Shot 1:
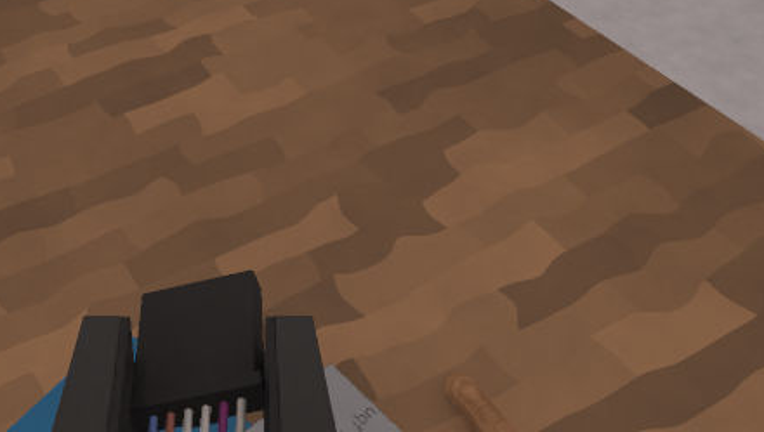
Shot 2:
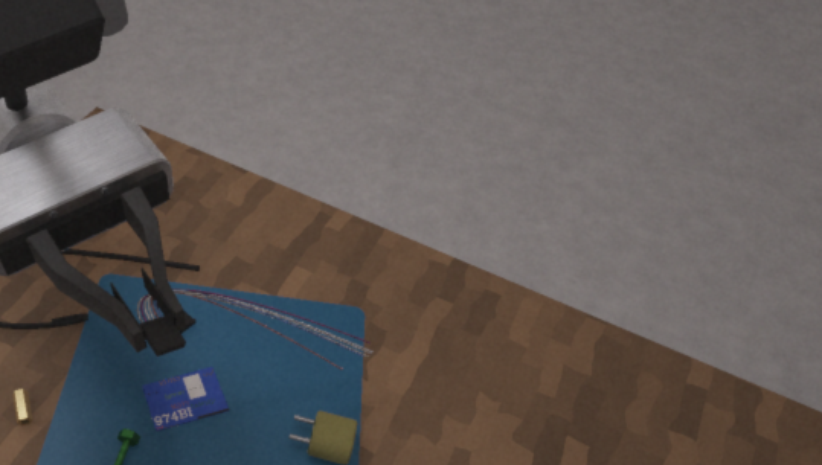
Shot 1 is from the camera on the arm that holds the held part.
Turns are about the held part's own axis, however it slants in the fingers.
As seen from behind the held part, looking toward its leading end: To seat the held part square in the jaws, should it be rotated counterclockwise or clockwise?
clockwise
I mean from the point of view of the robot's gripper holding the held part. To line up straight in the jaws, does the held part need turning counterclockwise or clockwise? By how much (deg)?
clockwise, 18°
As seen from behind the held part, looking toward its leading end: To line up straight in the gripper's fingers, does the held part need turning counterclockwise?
no
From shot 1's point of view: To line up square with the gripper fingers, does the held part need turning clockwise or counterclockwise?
clockwise
